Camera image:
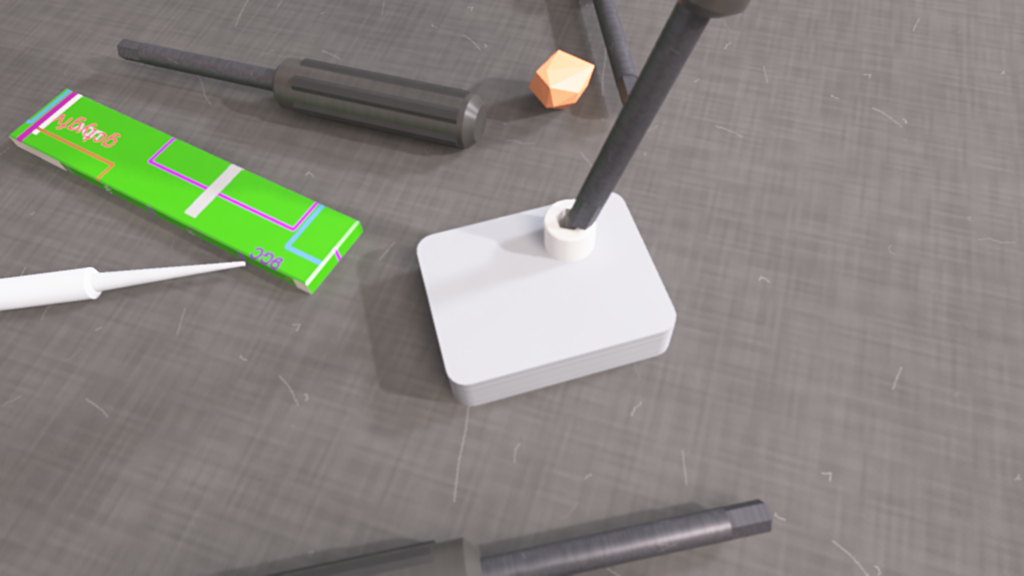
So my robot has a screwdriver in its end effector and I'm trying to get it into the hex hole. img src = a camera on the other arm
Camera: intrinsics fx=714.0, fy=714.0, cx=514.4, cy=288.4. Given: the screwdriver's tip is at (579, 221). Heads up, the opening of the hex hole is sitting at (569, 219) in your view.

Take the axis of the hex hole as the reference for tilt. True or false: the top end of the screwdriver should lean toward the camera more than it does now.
True

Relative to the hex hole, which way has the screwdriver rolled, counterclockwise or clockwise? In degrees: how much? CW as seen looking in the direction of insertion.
1° counterclockwise

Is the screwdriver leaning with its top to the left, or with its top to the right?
Top to the right

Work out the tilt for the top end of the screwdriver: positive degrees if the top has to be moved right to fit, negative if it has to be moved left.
-19°

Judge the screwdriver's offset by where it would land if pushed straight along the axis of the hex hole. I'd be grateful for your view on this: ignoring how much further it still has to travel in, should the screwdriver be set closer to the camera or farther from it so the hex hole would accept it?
farther

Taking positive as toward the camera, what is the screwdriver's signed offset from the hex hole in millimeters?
+1.6 mm

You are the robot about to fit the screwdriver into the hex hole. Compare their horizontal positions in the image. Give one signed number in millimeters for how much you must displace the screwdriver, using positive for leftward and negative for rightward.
+2.7 mm

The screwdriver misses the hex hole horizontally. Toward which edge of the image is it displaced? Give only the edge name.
right

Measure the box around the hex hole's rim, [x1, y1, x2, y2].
[555, 208, 584, 230]

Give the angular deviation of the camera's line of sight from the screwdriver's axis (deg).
48

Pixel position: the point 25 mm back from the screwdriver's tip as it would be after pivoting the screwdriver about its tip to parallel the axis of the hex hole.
(582, 158)

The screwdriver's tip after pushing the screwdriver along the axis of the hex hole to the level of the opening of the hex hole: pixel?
(579, 223)

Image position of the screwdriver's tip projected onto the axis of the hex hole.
(569, 216)

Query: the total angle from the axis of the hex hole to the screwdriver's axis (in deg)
20
